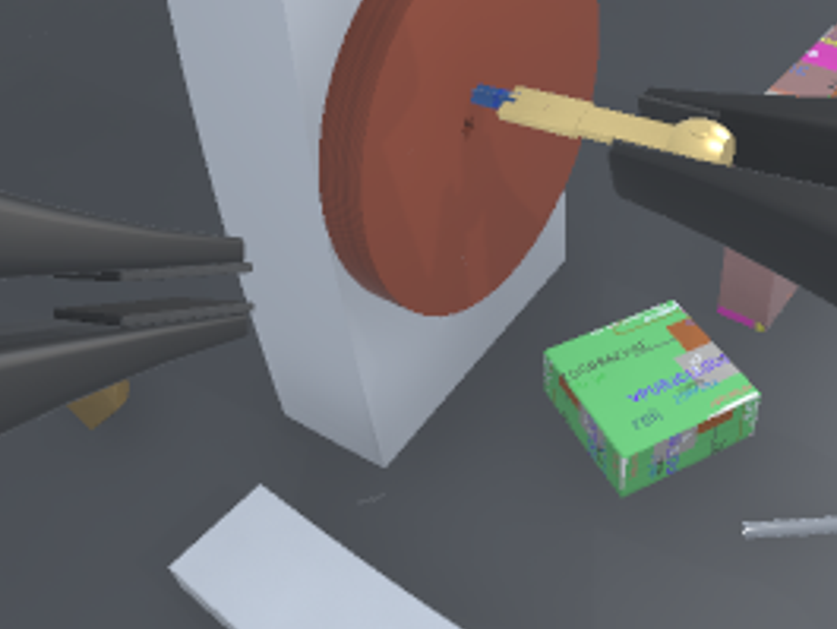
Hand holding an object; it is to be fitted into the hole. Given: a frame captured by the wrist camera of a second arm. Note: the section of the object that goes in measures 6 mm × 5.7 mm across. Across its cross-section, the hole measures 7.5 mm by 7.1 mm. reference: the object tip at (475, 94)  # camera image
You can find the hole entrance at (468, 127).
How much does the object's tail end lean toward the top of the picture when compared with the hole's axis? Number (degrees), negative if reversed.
+2
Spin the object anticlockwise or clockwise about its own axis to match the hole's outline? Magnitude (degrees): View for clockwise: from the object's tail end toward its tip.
Can't tell exactly from this view: somewhere between 54° clockwise and 13° anticlockwise. I'd look again from closer, or from another side.
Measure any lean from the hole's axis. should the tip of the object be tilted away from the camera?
no
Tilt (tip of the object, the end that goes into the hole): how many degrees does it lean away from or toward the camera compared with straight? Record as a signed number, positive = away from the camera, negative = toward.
3°
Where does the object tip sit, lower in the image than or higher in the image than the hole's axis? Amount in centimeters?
0.9 cm higher
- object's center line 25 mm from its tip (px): (552, 112)
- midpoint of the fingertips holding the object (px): (628, 140)
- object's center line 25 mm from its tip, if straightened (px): (553, 117)
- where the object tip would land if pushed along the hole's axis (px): (474, 94)
